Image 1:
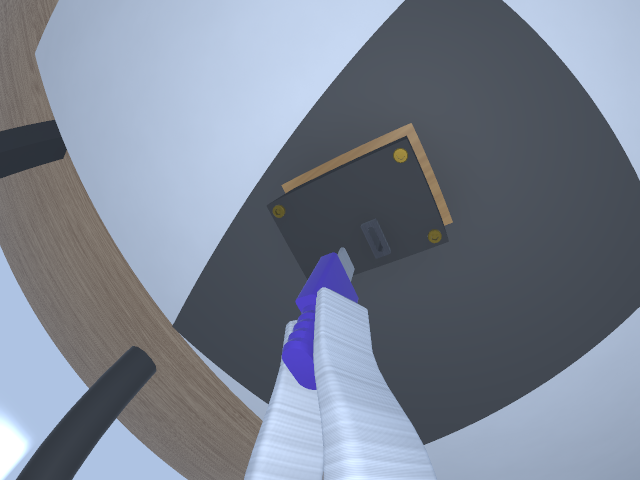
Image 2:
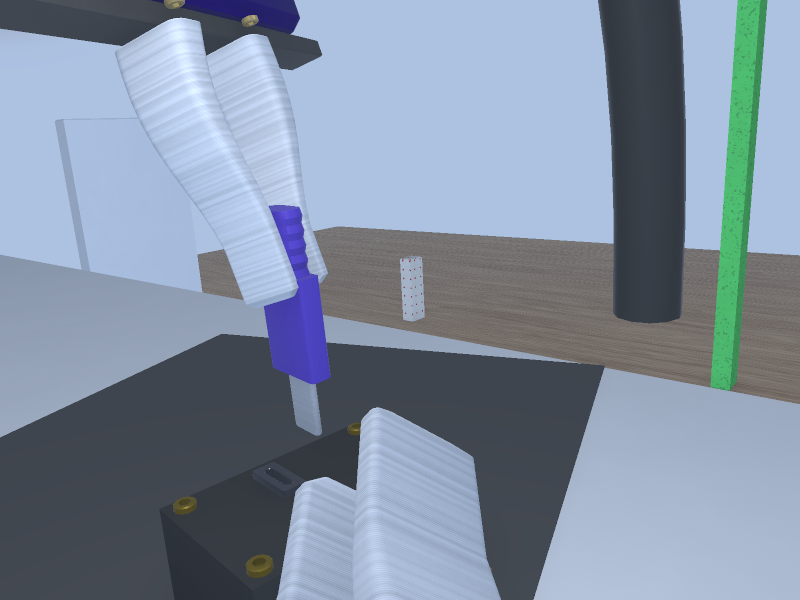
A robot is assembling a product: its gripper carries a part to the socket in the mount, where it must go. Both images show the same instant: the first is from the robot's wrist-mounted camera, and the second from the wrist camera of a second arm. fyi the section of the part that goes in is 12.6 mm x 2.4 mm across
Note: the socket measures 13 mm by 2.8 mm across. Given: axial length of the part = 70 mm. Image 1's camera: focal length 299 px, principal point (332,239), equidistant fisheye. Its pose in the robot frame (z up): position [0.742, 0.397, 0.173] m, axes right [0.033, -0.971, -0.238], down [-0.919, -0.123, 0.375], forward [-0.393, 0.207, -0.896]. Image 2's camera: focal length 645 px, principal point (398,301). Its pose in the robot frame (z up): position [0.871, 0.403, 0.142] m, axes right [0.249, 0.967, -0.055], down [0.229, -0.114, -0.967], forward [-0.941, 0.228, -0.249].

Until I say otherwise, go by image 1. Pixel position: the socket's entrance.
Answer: (375,239)
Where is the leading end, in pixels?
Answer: (347,259)
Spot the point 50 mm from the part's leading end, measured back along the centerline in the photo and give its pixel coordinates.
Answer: (322,324)
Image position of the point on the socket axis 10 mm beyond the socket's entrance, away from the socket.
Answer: (373,248)
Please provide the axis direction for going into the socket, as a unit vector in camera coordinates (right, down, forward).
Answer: [0.24, -0.37, 0.90]
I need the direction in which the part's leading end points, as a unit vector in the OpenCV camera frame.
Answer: [0.20, -0.34, 0.92]
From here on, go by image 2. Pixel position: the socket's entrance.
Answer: (278,475)
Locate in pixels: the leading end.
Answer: (309,429)
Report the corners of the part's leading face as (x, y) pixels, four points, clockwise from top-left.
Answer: (295,424), (301,422), (322,433), (316,436)
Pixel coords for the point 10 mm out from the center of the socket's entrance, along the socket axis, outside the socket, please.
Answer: (275,446)
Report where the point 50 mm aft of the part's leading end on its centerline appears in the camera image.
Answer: (287,277)
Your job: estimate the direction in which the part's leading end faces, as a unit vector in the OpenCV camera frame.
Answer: [0.08, 0.95, 0.29]
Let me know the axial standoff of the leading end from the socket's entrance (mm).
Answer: 10.9 mm
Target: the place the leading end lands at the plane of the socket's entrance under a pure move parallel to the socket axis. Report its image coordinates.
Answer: (312,460)
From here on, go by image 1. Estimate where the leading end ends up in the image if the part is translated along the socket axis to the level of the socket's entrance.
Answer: (351,249)
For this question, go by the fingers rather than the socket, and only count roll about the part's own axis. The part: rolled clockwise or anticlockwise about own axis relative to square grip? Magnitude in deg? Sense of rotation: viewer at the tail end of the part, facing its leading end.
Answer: clockwise, 27.3°
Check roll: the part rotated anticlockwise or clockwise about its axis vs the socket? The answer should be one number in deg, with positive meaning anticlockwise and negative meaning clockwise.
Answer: -1.3
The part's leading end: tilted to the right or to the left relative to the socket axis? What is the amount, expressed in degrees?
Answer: left, 1.7°
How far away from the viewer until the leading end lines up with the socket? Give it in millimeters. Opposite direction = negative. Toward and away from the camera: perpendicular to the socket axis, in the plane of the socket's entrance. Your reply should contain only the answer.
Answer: -9.1
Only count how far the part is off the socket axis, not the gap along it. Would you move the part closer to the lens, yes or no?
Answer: Yes
